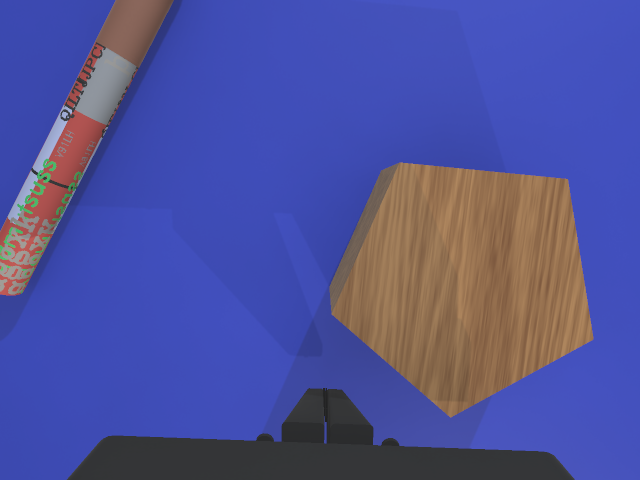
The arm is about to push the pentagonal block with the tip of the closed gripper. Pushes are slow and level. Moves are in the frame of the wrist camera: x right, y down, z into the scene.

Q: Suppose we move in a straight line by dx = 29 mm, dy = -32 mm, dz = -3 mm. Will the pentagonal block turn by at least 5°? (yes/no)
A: no

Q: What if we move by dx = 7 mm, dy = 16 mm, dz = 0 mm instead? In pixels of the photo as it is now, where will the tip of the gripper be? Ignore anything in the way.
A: (342, 434)

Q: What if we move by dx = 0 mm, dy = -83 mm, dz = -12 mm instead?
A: (325, 179)
